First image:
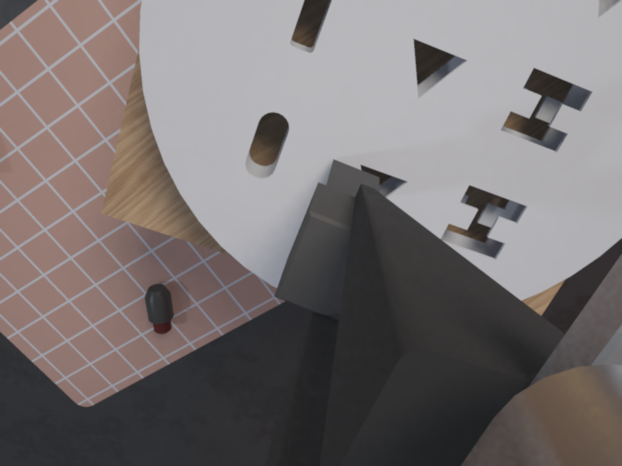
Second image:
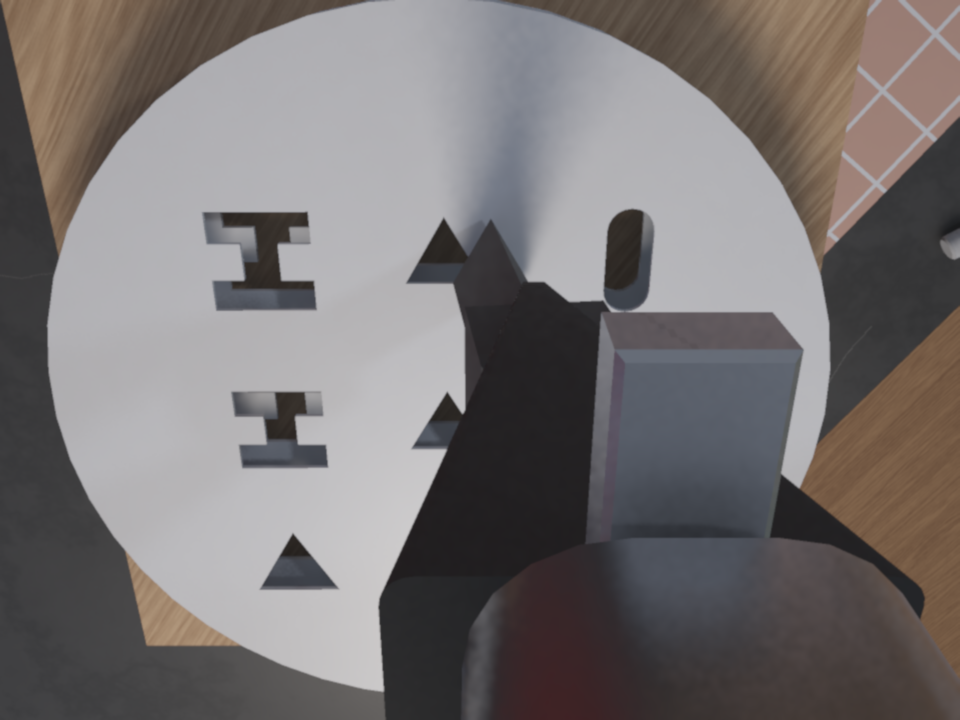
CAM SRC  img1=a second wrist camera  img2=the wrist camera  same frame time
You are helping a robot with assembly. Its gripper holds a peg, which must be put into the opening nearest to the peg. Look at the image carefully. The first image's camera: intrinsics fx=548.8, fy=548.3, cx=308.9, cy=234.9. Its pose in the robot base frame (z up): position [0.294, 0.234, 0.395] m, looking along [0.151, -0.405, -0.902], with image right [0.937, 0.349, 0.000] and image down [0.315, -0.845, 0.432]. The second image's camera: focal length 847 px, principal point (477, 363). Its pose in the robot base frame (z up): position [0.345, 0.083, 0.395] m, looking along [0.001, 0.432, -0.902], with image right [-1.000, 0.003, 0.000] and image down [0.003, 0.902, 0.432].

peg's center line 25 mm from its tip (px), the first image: (348, 198)
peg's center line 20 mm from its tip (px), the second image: (500, 286)
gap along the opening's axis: 2.6 mm
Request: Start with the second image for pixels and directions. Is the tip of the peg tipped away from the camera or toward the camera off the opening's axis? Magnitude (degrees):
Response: toward, 1 degree
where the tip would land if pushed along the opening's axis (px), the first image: (350, 178)
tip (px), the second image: (490, 261)
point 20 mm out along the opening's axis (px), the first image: (383, 202)
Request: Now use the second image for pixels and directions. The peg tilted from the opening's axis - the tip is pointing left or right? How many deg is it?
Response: left, 7 degrees
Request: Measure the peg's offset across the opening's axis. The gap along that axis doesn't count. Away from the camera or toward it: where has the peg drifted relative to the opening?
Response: Toward it
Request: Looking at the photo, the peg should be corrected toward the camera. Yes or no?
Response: No
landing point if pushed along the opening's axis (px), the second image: (490, 258)
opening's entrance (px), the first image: (378, 186)
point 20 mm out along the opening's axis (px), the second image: (442, 286)
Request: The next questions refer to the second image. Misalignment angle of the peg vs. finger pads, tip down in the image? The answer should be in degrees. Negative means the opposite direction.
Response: -1
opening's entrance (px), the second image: (444, 262)
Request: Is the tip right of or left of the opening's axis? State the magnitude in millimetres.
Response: right, 13.2 mm
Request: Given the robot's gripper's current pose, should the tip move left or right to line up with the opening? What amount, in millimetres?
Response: left, 13.2 mm
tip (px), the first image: (350, 180)
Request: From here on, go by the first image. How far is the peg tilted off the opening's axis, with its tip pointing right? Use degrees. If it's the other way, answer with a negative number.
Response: +5
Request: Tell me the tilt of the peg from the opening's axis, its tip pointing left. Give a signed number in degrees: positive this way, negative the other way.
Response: -5
